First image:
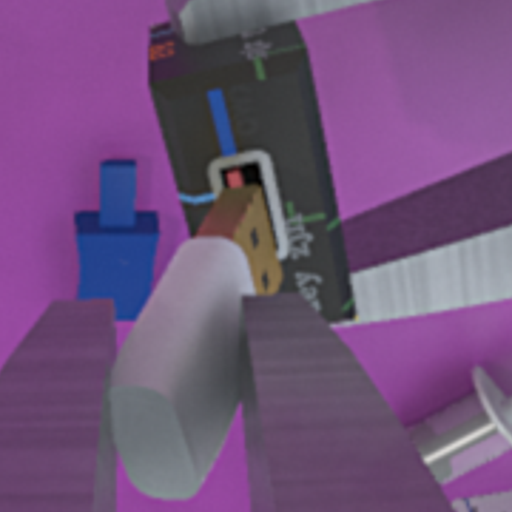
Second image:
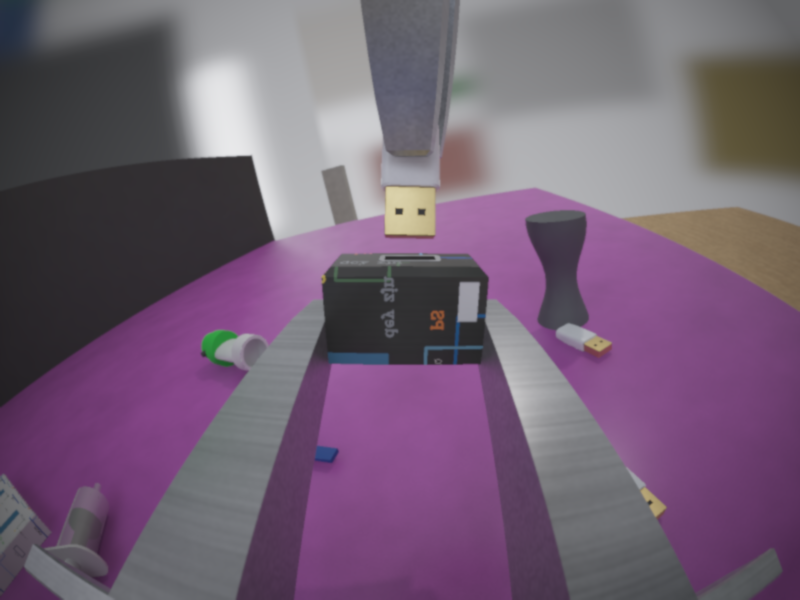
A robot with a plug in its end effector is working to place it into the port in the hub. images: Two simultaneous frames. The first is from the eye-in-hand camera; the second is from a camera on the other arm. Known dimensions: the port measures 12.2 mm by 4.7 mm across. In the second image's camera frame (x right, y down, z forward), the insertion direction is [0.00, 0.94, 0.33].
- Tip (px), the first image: (253, 232)
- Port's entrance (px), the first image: (249, 210)
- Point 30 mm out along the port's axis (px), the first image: (276, 368)
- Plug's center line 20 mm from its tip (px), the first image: (200, 342)
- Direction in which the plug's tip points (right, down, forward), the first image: [0.32, -0.56, 0.77]
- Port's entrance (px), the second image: (409, 258)
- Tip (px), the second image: (409, 237)
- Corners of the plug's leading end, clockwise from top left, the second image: (384, 234), (435, 236), (433, 239), (384, 238)
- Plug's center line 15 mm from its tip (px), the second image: (410, 178)
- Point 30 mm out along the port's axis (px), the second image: (410, 132)
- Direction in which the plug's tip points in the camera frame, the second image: [-0.02, 1.00, 0.00]
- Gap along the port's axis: 5.1 mm
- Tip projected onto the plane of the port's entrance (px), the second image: (409, 257)
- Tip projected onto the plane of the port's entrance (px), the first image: (249, 211)

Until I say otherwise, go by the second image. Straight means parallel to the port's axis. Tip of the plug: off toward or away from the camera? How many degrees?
Toward, 19°

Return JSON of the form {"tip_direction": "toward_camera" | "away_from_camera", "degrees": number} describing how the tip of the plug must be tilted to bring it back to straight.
{"tip_direction": "away_from_camera", "degrees": 19}

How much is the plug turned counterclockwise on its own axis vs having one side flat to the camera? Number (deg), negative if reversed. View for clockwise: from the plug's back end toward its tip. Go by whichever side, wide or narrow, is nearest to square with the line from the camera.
2

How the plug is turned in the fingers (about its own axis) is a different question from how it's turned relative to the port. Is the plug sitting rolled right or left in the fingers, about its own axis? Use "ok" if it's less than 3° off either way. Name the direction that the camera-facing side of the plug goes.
Right

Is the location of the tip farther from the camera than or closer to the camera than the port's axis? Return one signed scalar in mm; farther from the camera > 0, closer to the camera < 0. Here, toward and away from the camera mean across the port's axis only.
0.1

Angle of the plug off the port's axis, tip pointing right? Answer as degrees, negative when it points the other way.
-1

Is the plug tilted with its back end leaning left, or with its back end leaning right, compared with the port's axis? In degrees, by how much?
1° right
